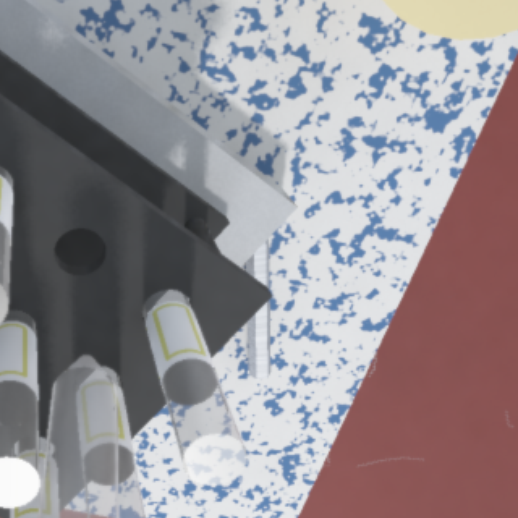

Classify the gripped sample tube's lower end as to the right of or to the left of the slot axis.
left

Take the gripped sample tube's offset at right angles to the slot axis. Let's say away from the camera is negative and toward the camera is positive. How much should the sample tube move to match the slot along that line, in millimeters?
+2.3 mm

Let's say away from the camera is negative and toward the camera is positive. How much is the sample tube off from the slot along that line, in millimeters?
-2.3 mm

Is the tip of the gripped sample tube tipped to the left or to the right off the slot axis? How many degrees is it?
6 degrees right

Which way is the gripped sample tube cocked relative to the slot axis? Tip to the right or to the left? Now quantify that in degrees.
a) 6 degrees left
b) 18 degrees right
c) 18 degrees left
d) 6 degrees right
d

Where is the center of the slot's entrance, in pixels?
(80, 252)

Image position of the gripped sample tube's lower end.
(86, 361)

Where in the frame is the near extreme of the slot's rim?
(77, 228)

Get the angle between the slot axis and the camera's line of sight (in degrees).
25

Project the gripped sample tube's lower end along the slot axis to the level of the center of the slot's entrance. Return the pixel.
(74, 264)

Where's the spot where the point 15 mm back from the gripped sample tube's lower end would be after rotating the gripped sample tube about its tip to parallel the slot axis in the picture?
(94, 424)

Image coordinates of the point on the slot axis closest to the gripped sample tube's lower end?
(93, 347)
